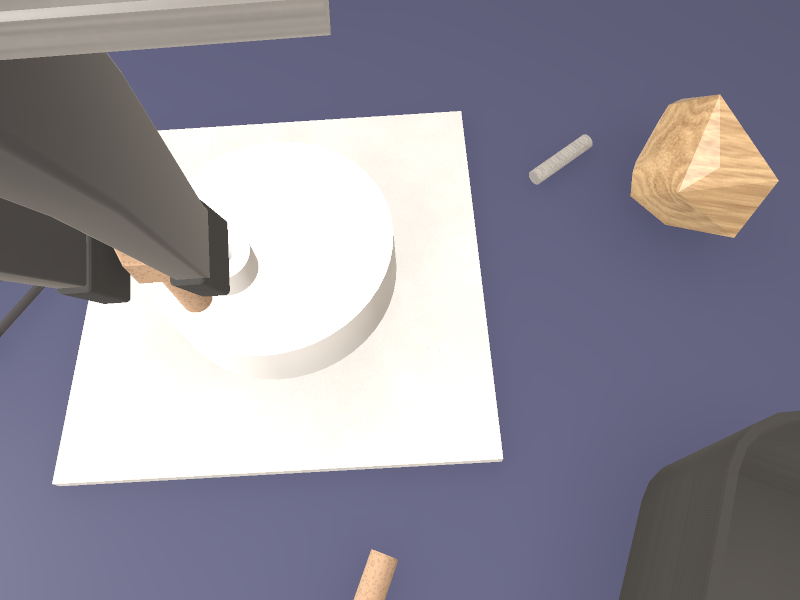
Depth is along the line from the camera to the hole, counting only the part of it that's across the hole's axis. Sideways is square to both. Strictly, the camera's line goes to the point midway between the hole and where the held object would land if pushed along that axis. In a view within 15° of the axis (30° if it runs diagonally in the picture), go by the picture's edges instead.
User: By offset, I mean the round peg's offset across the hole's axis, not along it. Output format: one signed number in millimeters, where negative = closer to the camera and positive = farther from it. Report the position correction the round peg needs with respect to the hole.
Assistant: 19

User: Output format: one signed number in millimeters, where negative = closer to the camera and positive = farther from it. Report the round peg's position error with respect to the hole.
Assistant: -19

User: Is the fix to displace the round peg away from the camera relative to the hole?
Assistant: Yes

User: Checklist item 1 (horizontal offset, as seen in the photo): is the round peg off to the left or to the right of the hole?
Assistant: Left

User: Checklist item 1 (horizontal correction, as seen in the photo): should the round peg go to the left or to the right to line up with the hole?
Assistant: Right
